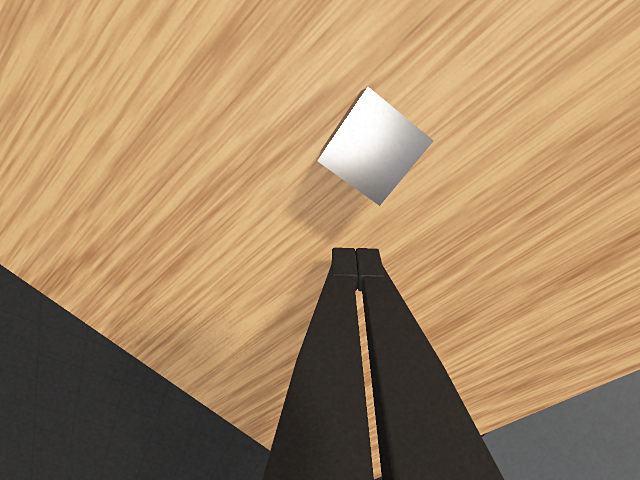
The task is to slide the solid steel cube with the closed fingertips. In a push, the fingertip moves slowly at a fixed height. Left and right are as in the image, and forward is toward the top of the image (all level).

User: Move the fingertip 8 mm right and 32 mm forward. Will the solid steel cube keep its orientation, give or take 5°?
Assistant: No
